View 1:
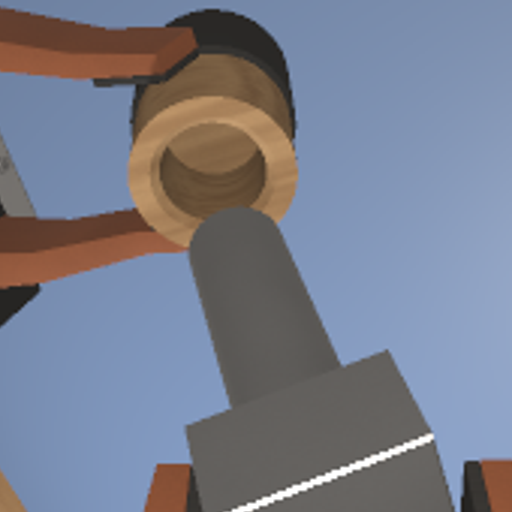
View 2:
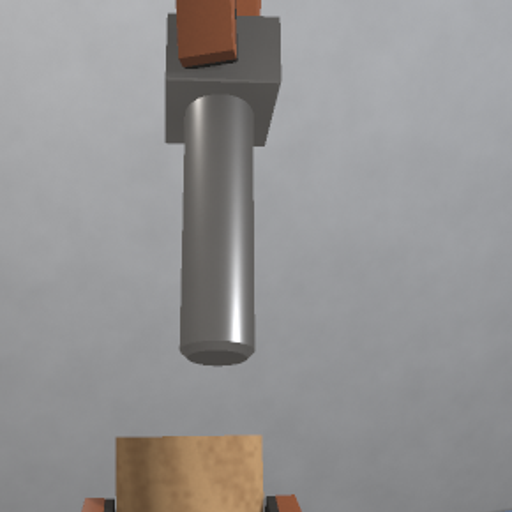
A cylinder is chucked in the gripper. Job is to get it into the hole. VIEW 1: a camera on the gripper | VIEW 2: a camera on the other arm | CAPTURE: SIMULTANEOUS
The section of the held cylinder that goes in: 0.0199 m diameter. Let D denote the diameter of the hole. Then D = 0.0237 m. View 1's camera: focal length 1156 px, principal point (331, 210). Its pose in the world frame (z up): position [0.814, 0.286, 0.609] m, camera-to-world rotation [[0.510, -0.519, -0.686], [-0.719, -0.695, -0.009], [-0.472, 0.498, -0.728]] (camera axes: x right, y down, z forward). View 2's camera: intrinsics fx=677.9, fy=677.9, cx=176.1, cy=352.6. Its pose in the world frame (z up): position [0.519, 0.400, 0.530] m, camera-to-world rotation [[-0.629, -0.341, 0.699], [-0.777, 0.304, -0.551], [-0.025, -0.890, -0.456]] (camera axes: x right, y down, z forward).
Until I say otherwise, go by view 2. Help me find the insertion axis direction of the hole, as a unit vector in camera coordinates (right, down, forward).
[0.01, 0.99, -0.12]

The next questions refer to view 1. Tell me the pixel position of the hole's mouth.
(213, 176)

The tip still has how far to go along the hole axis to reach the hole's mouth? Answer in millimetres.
20.2 mm

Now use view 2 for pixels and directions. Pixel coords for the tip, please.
(217, 358)

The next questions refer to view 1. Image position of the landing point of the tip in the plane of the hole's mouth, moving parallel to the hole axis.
(233, 204)

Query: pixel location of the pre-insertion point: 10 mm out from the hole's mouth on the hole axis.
(213, 195)

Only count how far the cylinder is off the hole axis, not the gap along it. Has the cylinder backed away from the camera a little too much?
Yes

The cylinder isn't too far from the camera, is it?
Yes, it is.

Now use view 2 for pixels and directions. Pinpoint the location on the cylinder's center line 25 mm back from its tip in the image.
(217, 270)

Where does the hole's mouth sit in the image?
(188, 436)

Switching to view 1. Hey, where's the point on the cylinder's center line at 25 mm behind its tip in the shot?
(256, 306)

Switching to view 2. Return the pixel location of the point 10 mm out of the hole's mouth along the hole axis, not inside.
(188, 397)

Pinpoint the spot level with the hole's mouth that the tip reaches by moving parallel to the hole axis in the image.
(218, 435)

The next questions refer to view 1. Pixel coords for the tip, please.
(234, 246)

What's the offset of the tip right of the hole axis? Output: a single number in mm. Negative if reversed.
+4.4

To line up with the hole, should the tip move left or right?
Left

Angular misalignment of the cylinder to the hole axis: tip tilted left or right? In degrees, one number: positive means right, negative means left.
-9

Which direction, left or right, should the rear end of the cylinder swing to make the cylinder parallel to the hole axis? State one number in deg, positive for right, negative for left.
-9
